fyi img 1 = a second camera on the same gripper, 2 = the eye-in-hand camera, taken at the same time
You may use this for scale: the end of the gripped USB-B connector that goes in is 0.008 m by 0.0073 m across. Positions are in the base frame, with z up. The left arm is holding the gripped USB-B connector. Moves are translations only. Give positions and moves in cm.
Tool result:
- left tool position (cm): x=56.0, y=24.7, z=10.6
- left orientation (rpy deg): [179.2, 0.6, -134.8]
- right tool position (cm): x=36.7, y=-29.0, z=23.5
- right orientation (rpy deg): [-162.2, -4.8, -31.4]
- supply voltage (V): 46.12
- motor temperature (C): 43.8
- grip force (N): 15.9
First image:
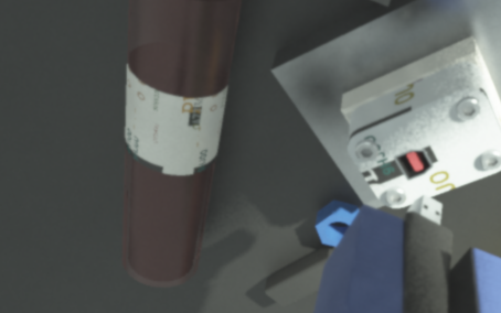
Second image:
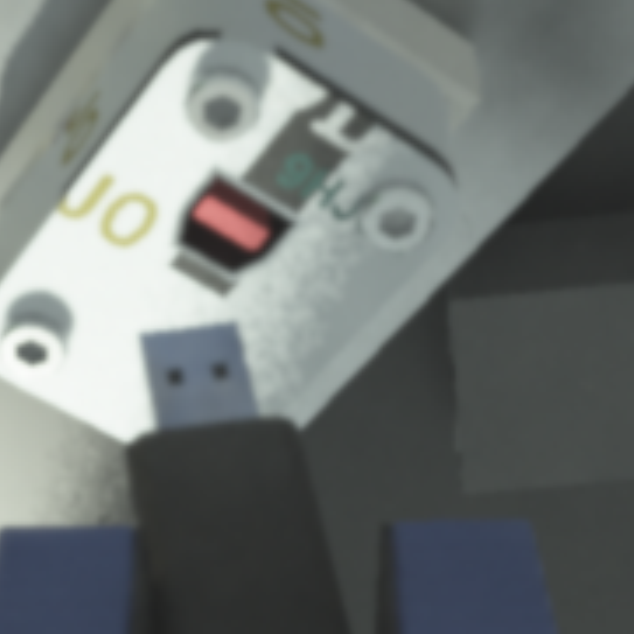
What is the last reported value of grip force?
15.9 N

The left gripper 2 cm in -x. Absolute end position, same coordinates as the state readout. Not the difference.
x=54.0, y=24.7, z=10.6
